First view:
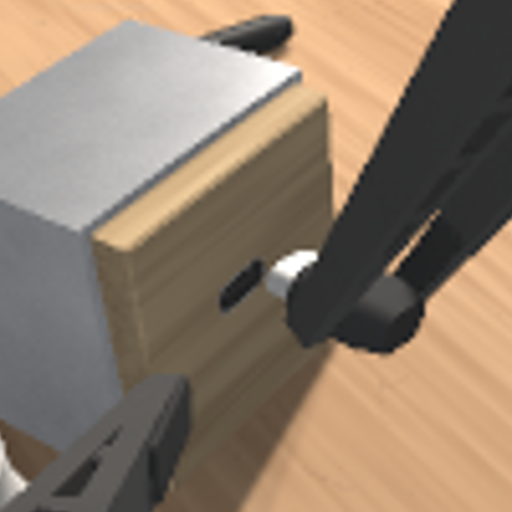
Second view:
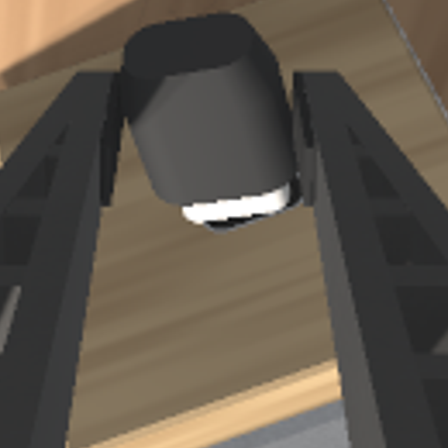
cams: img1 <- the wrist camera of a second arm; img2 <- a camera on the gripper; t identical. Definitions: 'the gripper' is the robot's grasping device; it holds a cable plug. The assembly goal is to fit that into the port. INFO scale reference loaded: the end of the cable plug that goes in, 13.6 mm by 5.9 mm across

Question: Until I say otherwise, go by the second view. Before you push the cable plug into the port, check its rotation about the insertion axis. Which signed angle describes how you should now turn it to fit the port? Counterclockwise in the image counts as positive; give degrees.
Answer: +15°

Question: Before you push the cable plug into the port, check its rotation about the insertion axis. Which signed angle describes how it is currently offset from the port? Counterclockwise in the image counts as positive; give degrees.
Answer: -15°

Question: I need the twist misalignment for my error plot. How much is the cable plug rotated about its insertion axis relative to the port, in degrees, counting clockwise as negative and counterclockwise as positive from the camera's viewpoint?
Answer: -15°

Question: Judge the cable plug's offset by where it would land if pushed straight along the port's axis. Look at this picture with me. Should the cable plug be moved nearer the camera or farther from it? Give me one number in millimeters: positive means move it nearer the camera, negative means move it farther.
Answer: -6.5 mm

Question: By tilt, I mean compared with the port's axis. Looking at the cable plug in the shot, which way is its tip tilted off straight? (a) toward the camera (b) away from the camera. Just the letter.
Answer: a

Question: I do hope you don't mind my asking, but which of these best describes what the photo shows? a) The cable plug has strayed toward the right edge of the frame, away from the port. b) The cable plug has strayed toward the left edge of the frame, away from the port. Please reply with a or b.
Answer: b

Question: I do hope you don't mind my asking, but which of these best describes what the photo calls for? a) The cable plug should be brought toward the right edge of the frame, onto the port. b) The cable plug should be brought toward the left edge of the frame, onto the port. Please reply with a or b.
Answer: a

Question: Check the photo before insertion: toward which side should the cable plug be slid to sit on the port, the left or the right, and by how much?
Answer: The right, 2.0 mm
